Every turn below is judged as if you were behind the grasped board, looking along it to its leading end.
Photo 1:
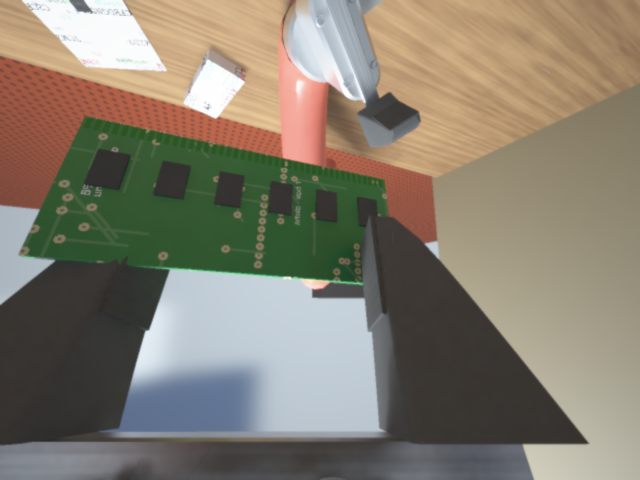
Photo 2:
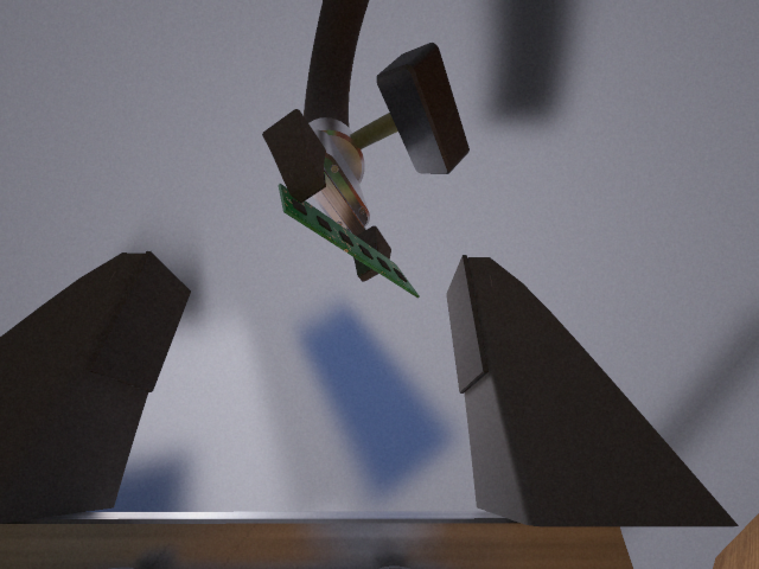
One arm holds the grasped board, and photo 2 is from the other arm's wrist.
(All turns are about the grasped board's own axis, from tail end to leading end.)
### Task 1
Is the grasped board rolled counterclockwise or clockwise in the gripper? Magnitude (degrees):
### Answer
Clockwise, 17 deg
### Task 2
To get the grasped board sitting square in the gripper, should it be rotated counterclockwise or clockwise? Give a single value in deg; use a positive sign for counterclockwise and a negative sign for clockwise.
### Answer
17
